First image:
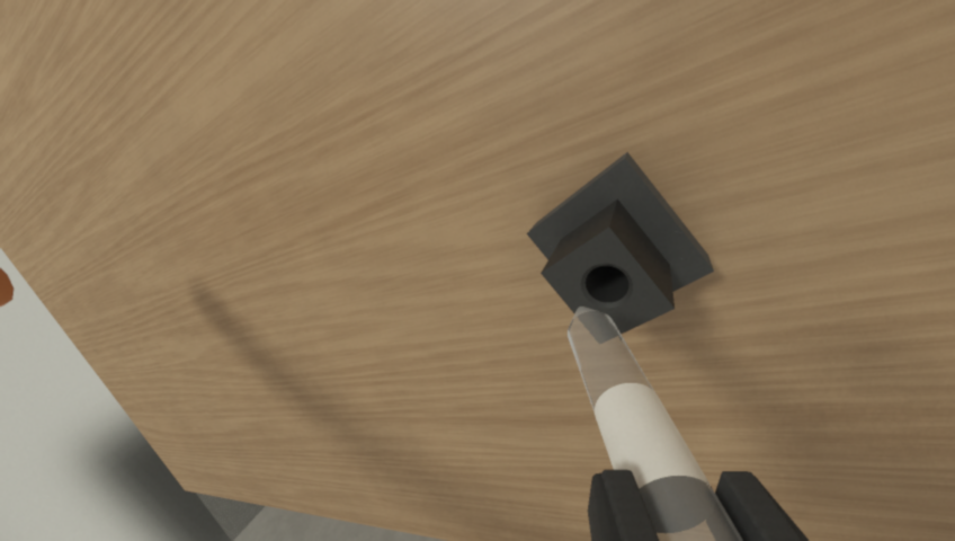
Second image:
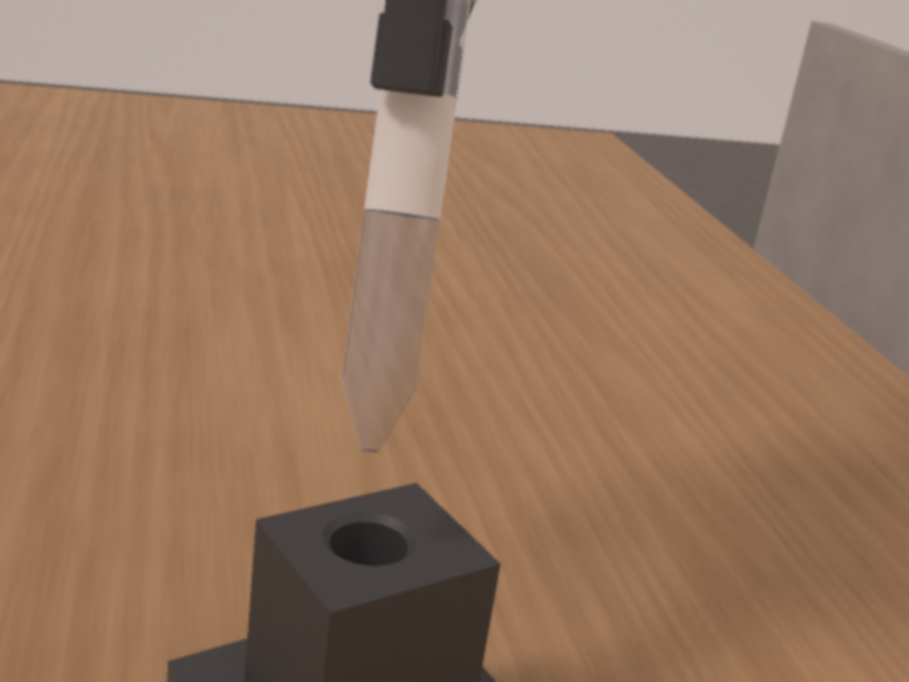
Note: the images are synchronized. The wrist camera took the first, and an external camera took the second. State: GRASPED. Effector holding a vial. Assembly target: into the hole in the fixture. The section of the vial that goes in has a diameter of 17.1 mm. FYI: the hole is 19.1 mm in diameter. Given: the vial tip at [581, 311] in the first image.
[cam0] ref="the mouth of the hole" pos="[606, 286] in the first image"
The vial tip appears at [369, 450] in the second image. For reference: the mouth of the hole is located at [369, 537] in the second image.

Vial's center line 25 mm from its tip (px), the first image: [598, 346]
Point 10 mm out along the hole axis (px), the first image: [603, 296]
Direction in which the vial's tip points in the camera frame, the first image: [0.03, -0.39, 0.92]
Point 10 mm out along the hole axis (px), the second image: [373, 502]
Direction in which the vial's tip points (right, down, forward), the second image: [-0.14, 0.99, 0.05]
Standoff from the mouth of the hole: 27.9 mm
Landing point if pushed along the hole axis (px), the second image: [358, 552]
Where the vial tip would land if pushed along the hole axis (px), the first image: [591, 281]

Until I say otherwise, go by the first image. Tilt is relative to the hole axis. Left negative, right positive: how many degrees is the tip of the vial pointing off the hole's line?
-20°

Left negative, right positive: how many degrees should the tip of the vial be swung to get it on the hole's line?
20°

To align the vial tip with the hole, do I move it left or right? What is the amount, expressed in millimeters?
7.0 mm right

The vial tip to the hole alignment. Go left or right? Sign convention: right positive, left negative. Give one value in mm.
7.0

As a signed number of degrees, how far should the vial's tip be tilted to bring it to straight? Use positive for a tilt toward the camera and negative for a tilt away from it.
+5°

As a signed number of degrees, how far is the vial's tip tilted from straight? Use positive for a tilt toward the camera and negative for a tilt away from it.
-5°

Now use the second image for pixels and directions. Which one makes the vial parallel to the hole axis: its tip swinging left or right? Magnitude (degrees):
1 degree right
